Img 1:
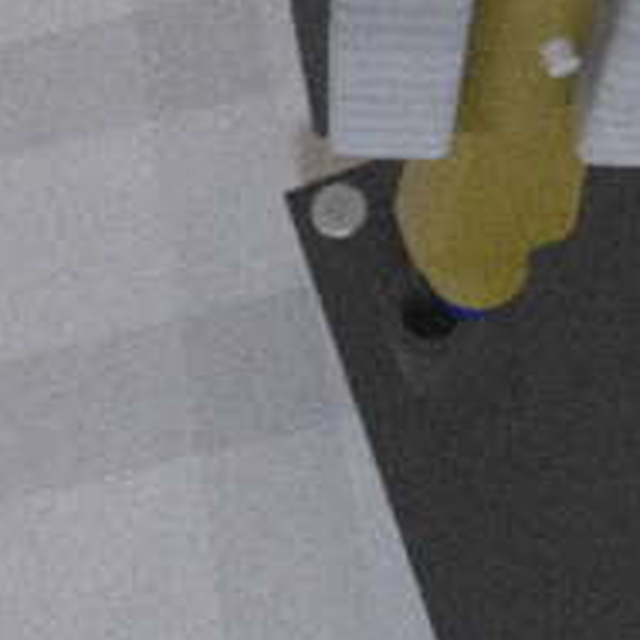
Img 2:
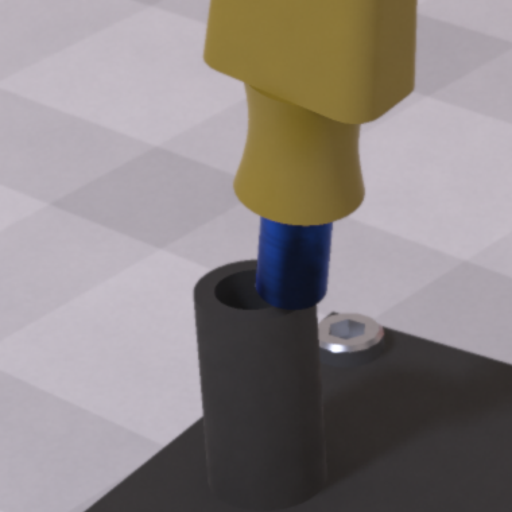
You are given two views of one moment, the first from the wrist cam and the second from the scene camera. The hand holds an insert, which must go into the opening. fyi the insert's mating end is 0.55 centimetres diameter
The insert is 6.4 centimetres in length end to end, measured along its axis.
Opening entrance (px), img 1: (430, 308)
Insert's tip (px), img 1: (467, 294)
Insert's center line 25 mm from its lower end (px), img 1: (490, 188)
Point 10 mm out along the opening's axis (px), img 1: (420, 274)
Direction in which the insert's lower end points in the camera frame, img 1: [-0.02, 0.56, 0.83]
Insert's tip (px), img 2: (291, 289)
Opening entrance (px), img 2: (254, 289)
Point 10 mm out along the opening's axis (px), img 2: (246, 176)
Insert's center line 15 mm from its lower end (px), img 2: (303, 127)
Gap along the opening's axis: 1 mm
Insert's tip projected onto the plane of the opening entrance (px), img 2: (292, 303)
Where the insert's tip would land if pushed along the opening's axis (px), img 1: (468, 298)

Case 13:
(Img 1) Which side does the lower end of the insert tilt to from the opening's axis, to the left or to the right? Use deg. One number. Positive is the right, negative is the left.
-9.2

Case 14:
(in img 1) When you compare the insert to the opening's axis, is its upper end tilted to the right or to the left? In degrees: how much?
9.2° right
